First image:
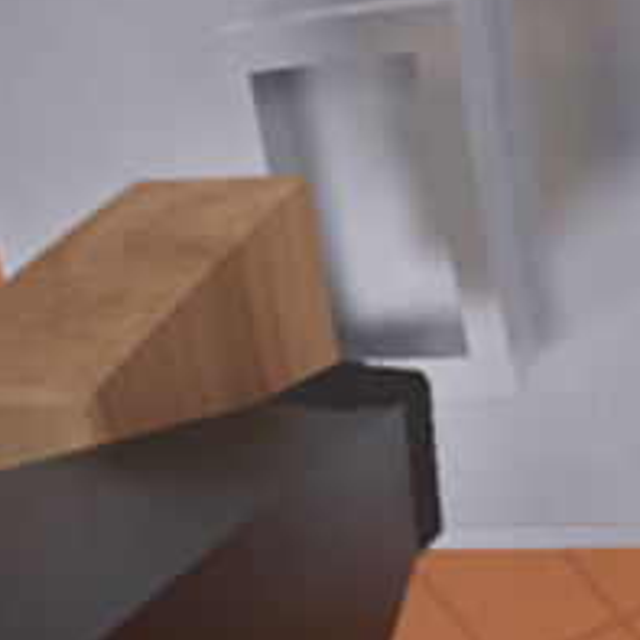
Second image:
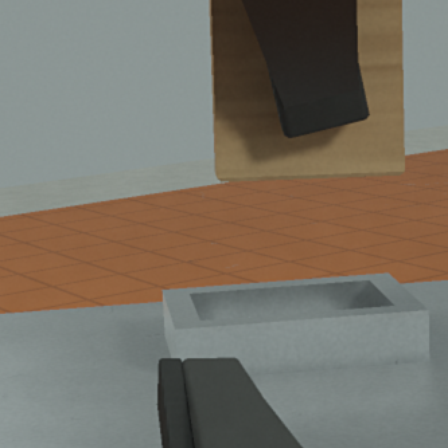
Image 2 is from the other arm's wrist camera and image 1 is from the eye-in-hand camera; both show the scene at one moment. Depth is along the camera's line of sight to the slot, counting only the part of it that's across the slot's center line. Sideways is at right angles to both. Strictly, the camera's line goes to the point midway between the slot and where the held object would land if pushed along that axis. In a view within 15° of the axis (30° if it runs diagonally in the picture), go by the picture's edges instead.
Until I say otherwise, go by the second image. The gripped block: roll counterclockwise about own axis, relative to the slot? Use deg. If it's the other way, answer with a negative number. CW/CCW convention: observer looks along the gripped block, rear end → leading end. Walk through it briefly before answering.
Across its leading end, its midline runs from (220, 179) to (393, 173)
Matched to the slot, that would run from (220, 180) to (391, 172)
So it's rolled about 5° clockwise
Final answer: -5
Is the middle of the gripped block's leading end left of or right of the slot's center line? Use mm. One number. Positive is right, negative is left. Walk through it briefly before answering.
Leading end at (306, 176), slot at (288, 299)
Gap along the axis ≈ 21.3 mm
Pushed straight in, it lands at (311, 300)
Its miss has a component of 22.6 px right
Scale that way ≈ 5.92 px/mm
Offset = 22.6 / 5.92 = 3.8 mm
Final answer: 3.8
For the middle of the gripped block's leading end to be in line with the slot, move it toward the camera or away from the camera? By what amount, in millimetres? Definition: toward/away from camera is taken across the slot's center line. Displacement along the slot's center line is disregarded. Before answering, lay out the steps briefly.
The second image: leading end at (306, 176), slot at (288, 299)
The first image: leading end at (251, 338), slot at (356, 217)
Let g be the gap along the axis, d the offset away from the second image's camera, and s the offset to the right in the second image
s ≈ 3.8 mm
In the second image it looks 20.3 mm out along the axis: 0.97 g + 0.24 d = 20.3
In the first image it looks 14.3 mm out along the axis: 0.53 g - 0.66 d + 0.54 s = 14.3
Solving: g = 21.3 mm, d = -1.5 mm
Final answer: Away, 1.5 mm
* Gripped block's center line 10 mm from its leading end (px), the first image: (207, 392)
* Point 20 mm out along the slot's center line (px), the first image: (267, 294)
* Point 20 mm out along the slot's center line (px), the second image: (283, 183)
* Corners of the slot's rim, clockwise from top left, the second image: (189, 293), (369, 280), (395, 305), (200, 320)
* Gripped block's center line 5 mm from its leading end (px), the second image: (305, 146)
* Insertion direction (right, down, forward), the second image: [0.06, 0.97, 0.23]
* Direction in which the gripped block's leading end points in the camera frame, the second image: [0.04, 0.99, 0.13]
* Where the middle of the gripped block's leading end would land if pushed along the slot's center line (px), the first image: (346, 250)
